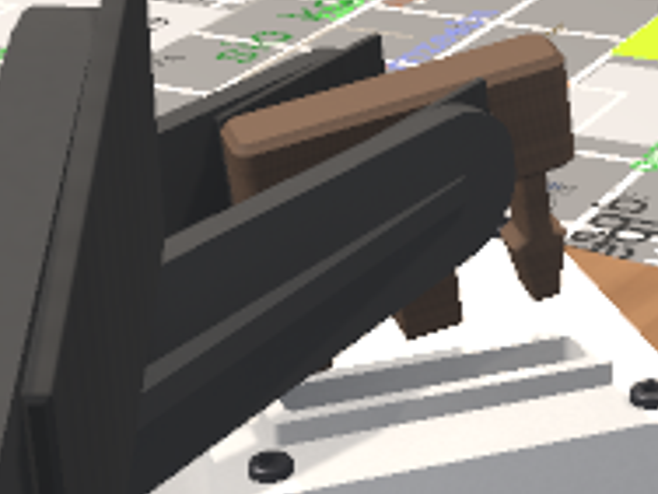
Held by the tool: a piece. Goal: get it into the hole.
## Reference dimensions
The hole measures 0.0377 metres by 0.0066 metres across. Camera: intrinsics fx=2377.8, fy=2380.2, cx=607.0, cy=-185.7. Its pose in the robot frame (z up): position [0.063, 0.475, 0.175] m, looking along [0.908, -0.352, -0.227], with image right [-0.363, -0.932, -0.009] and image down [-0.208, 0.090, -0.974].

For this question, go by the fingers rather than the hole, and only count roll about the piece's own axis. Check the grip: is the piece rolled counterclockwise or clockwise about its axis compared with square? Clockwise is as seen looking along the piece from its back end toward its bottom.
Clockwise
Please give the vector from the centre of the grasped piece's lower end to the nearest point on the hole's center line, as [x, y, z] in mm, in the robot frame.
[-5.1, 1.0, 0.0]
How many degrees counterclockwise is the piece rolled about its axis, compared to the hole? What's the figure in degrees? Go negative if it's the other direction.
2
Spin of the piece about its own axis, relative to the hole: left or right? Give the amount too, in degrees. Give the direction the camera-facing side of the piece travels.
2° right
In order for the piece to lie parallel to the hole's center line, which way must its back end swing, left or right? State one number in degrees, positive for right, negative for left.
6
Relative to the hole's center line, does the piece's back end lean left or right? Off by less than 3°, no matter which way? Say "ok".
Left
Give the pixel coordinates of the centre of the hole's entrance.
[433, 372]
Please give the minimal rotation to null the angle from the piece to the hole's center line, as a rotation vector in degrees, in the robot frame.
[8, 8, 0]
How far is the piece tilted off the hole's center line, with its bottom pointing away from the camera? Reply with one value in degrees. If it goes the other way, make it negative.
10
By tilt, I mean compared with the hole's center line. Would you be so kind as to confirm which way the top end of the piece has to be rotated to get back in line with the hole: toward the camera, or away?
Away
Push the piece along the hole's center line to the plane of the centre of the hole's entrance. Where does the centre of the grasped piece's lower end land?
[429, 353]
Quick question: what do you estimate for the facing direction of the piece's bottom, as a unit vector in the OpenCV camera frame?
[0.09, 0.91, 0.39]
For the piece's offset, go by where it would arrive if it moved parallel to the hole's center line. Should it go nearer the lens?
Yes
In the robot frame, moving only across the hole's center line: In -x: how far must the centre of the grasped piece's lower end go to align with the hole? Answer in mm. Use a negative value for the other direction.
5.1
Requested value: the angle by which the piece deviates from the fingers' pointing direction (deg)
90
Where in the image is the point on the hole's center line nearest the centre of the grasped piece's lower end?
[432, 341]
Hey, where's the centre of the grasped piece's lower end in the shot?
[428, 322]
